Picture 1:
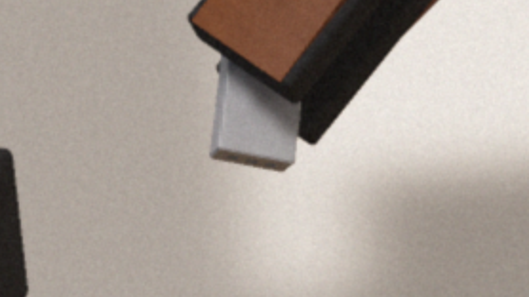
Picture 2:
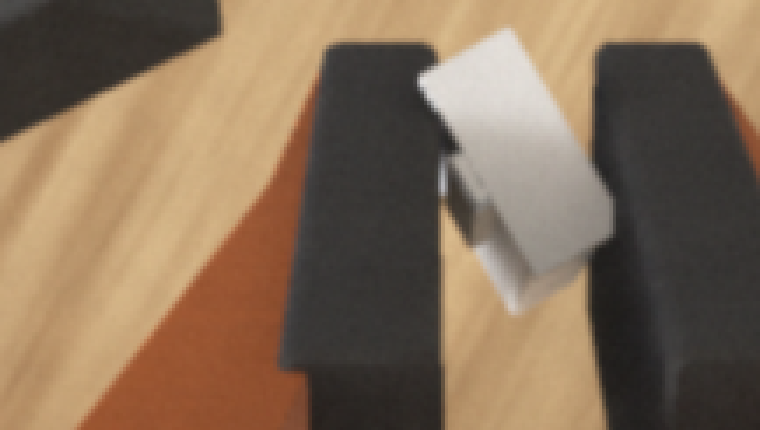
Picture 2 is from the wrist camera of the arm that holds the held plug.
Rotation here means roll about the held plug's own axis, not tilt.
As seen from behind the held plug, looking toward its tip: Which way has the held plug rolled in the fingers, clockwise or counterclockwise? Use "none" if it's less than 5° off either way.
Counterclockwise

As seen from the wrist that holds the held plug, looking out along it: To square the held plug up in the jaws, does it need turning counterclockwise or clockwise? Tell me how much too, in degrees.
29° clockwise

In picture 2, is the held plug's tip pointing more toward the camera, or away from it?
Away

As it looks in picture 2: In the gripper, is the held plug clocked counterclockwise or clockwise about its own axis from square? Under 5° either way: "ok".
Counterclockwise

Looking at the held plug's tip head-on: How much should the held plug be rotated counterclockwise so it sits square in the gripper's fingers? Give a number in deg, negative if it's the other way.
29
